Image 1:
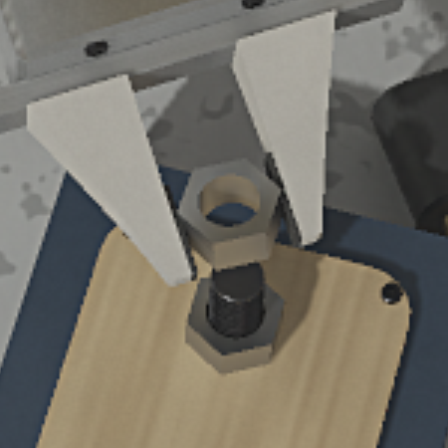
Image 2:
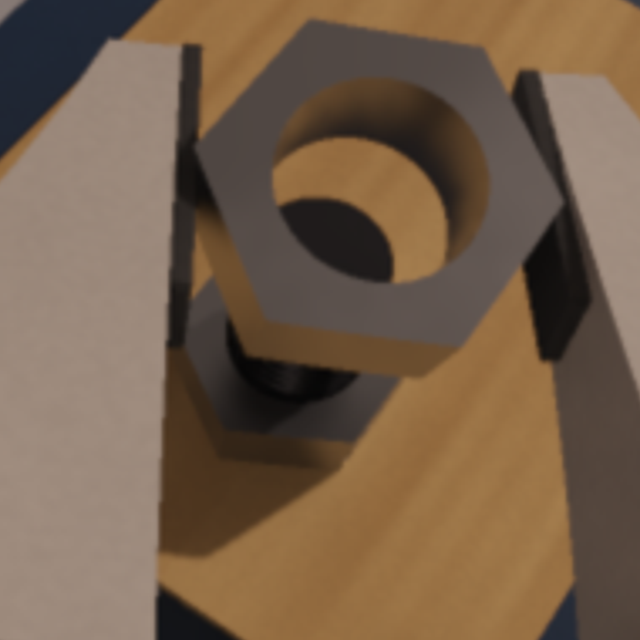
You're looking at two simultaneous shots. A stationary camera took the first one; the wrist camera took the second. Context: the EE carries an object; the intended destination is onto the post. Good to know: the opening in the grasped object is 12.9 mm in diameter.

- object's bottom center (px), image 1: (232, 228)
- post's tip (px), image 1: (237, 276)
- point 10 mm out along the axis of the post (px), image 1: (239, 255)
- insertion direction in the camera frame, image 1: [-0.03, 0.46, 0.89]
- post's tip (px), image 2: (321, 259)
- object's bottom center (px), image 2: (351, 228)
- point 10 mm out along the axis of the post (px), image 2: (337, 202)
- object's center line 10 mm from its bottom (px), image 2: (382, 178)
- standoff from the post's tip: 14.7 mm
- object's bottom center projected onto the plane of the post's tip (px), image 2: (324, 310)
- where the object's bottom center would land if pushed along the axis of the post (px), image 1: (230, 260)
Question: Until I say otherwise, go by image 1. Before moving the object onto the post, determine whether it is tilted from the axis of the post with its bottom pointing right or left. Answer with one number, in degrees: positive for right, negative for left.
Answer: 5
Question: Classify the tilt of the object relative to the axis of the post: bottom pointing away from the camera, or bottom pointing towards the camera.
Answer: towards
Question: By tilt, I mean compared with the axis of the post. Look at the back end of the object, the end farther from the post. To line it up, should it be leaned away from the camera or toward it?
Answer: Toward it
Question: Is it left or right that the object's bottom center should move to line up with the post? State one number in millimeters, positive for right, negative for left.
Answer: 1.8
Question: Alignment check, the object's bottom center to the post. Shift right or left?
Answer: right
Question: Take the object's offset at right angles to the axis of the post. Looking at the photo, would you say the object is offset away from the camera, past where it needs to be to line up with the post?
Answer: Yes
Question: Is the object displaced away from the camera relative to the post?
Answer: Yes
